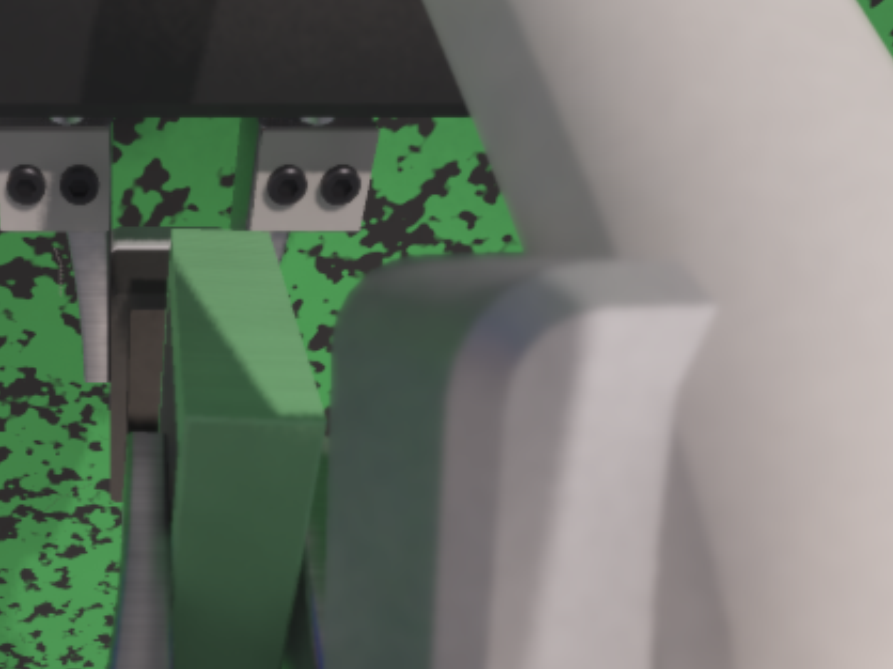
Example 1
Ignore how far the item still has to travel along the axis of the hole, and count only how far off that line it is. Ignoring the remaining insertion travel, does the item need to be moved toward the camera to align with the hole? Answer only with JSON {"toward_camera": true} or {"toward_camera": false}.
{"toward_camera": false}

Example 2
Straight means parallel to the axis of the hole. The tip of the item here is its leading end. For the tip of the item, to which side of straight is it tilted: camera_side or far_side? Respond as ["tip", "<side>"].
["tip", "far_side"]

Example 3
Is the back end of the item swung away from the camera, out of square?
No

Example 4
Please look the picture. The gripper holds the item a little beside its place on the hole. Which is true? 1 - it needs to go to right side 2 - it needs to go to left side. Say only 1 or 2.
2

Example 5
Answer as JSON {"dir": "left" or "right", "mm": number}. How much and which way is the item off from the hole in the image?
{"dir": "right", "mm": 7}

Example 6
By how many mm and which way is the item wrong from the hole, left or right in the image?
7 mm right
